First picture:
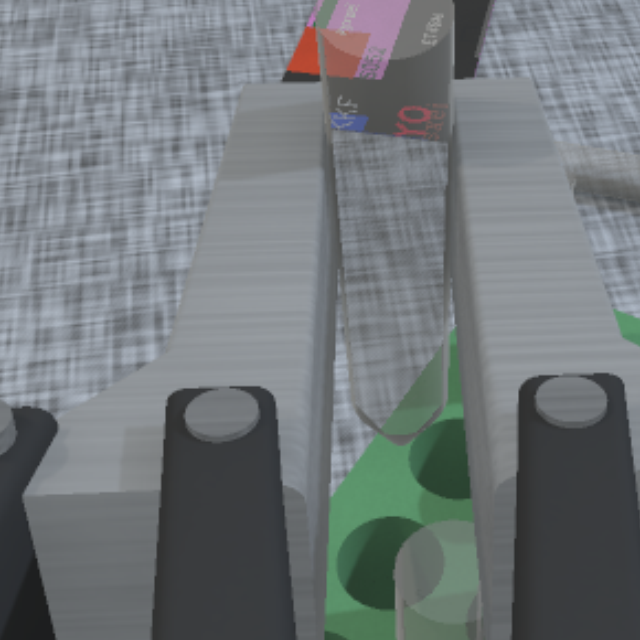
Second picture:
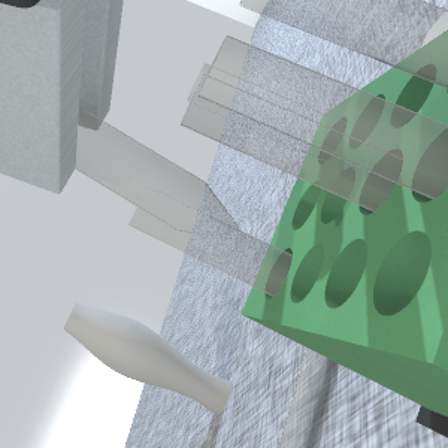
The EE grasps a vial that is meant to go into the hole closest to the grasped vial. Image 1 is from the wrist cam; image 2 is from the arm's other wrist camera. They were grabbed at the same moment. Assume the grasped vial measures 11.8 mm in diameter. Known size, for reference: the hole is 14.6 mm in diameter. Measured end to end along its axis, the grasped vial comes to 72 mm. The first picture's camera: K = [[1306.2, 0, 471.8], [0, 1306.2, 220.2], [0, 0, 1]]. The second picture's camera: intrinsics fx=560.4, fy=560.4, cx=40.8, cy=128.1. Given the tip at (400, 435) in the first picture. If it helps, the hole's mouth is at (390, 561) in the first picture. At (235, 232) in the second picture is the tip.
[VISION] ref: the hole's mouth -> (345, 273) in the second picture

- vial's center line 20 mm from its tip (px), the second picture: (151, 182)
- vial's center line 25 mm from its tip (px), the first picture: (396, 325)
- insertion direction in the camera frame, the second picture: [0.89, 0.42, -0.19]
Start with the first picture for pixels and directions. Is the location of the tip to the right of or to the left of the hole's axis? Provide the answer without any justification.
right
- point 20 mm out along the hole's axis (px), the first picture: (386, 471)
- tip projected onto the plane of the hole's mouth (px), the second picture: (331, 278)
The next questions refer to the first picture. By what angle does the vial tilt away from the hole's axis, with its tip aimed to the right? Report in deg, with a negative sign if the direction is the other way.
0.4
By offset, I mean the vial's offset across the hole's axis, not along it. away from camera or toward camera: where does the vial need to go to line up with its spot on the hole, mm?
toward camera, 5 mm
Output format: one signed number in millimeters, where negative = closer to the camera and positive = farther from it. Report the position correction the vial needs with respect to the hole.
-5
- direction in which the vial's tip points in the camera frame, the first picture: [-0.02, 0.62, 0.78]
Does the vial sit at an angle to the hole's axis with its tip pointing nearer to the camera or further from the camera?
further
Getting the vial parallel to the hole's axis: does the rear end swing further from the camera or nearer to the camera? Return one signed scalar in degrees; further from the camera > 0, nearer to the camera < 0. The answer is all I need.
8.9
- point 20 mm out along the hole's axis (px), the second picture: (245, 225)
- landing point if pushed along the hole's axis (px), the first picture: (403, 527)
